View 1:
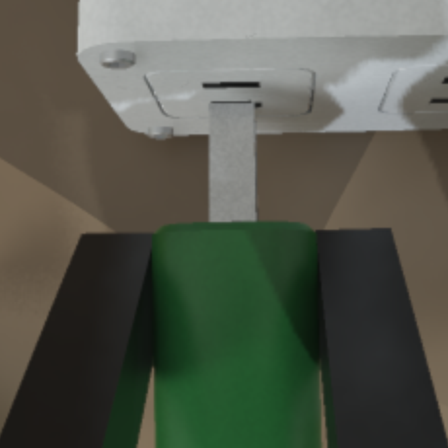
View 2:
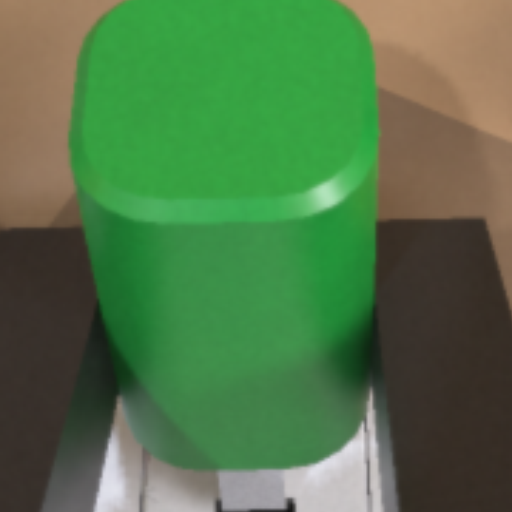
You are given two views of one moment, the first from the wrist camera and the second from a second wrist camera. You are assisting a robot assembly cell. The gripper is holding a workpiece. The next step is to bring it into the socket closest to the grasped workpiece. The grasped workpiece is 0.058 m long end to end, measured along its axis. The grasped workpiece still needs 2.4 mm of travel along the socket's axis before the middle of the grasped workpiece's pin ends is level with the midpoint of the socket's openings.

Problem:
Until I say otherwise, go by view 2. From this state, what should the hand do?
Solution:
It's lined up and straight, so slide it straight in.
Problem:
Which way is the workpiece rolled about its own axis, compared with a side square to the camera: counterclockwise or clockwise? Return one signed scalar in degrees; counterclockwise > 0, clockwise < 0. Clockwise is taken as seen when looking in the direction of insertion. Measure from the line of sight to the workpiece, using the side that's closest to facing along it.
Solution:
-5
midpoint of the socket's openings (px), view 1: x=233, y=95
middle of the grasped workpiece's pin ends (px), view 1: x=233, y=111
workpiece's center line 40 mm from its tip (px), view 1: x=238, y=386
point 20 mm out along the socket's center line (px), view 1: x=235, y=230
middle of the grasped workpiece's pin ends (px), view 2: x=254, y=445
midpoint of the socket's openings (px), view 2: x=255, y=455
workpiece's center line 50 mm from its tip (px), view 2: x=229, y=153
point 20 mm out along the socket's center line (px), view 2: x=247, y=360
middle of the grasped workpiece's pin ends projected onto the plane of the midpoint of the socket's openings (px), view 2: x=255, y=455
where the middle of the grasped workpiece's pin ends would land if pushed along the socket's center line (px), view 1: x=233, y=95
